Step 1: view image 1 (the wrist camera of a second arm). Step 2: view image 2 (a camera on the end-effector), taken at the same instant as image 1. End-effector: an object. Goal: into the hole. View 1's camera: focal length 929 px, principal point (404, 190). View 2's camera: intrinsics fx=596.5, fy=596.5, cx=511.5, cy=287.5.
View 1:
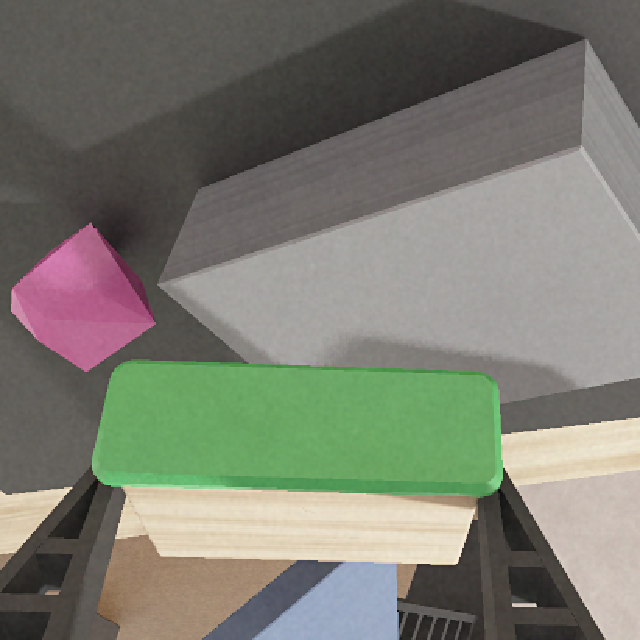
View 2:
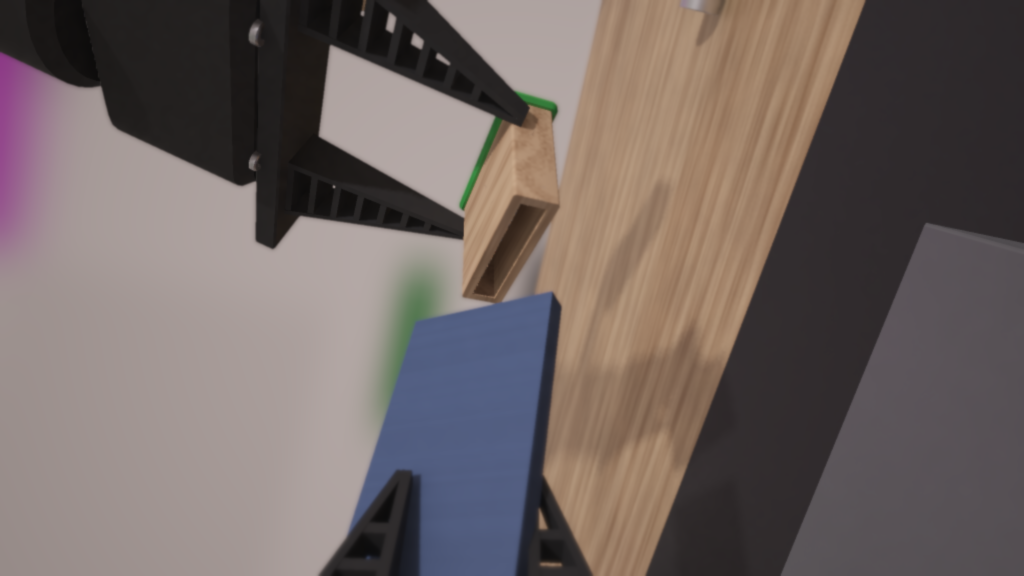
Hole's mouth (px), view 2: (506, 255)
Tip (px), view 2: (486, 313)
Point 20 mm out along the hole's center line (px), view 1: (316, 565)
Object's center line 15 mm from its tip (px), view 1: (305, 630)
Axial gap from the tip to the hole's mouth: 13.9 mm
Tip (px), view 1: (296, 581)

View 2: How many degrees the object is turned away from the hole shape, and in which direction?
43° clockwise

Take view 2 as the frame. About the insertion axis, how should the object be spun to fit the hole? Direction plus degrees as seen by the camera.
CCW 43°
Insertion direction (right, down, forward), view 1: [0.05, -0.60, -0.80]

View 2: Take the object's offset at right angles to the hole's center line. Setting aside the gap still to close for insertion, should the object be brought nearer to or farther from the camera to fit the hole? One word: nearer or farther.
nearer

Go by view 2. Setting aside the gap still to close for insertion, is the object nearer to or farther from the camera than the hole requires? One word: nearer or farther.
farther
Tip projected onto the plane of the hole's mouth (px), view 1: (291, 550)

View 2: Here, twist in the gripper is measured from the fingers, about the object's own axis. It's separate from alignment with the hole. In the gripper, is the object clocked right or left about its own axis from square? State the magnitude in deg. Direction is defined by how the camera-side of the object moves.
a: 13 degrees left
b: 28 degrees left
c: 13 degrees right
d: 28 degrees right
b

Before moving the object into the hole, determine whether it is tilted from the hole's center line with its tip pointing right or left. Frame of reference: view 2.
Right

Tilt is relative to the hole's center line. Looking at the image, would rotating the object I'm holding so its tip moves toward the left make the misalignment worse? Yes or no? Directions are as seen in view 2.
No

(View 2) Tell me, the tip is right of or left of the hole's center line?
Left

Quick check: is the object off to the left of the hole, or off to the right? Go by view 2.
It's off to the left.
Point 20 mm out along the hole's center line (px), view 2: (508, 337)
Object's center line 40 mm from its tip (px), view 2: (441, 510)
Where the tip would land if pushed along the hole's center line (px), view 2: (486, 258)

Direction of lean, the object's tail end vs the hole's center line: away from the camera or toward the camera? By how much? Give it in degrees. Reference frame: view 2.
Toward, 7 degrees

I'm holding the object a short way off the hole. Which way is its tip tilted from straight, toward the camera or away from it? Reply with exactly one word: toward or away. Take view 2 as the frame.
away
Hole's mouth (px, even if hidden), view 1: (311, 519)
